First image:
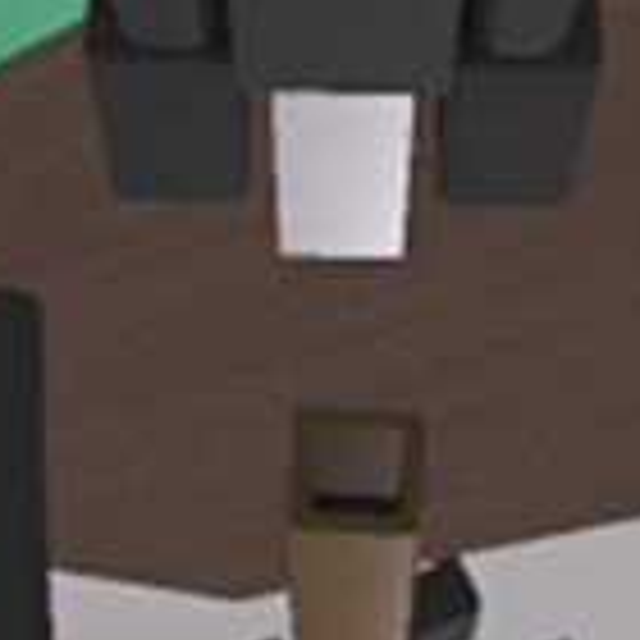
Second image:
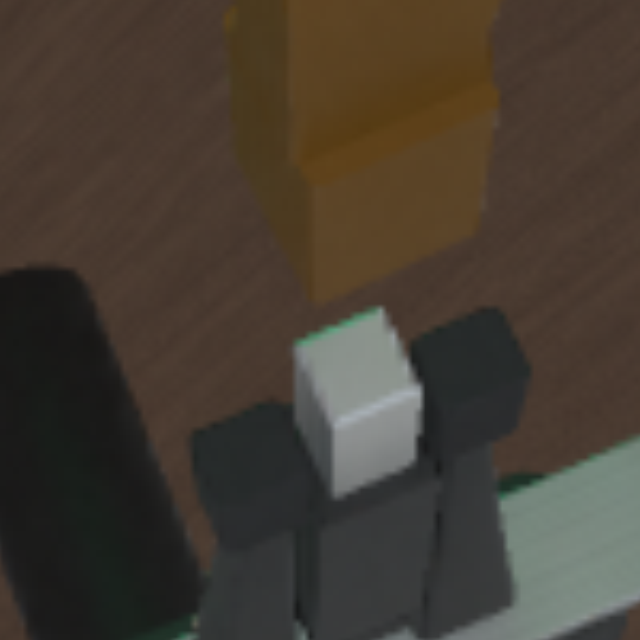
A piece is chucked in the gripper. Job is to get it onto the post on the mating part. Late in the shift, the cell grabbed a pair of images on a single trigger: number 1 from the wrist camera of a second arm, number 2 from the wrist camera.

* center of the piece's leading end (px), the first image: (355, 470)
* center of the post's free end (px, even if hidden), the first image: (341, 206)
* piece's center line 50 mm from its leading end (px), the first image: (350, 604)
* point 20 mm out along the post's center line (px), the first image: (340, 313)
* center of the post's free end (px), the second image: (357, 365)
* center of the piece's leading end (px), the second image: (356, 190)
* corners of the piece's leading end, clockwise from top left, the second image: (230, 150), (398, 74), (483, 231), (313, 310)
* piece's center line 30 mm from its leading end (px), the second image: (362, 26)
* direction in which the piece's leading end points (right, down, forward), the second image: [-0.03, 0.30, 0.95]
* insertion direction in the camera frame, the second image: [-0.03, 0.30, 0.95]
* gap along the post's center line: 0.0541 m
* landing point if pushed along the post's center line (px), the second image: (349, 394)
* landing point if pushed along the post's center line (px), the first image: (364, 233)
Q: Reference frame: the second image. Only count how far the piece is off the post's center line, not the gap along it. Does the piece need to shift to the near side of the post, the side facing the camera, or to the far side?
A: far
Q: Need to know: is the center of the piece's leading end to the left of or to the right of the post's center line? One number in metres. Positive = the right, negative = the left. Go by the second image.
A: -0.0007
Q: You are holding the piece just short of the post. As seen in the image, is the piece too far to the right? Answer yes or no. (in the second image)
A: No
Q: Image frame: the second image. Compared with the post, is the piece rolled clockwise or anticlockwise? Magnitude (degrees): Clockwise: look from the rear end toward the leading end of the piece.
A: anticlockwise, 2°
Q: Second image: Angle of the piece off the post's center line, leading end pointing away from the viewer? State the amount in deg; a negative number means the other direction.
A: 0
